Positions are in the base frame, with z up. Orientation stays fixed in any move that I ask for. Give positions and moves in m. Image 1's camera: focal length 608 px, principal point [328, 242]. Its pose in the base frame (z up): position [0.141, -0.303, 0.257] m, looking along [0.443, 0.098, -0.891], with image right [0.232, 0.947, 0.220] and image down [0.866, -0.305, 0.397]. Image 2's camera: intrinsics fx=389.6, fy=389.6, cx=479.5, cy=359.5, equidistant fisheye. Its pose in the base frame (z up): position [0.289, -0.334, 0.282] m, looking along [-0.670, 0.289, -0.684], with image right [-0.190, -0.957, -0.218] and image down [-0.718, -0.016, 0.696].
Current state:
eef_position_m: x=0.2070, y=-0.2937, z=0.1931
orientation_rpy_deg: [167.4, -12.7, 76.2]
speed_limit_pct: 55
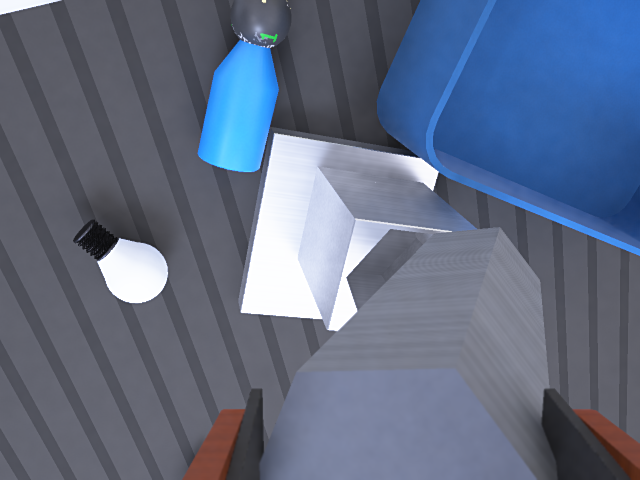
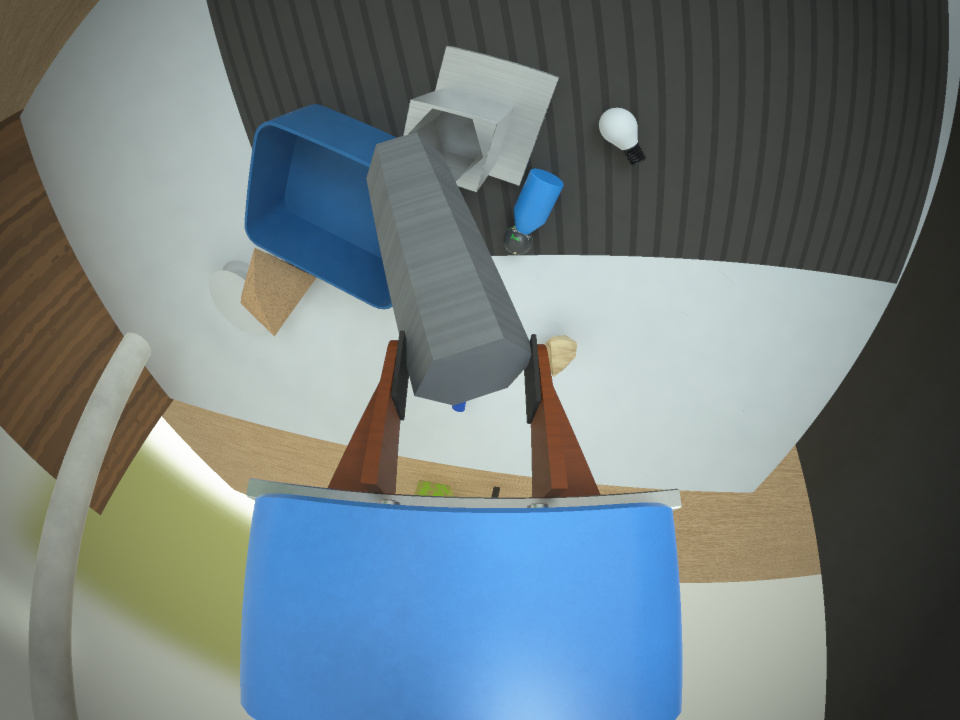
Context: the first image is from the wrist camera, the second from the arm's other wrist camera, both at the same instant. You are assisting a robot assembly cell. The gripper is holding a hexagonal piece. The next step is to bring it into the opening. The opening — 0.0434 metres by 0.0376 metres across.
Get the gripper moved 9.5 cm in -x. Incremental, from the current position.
x=-0.0950, y=0.0000, z=0.0000
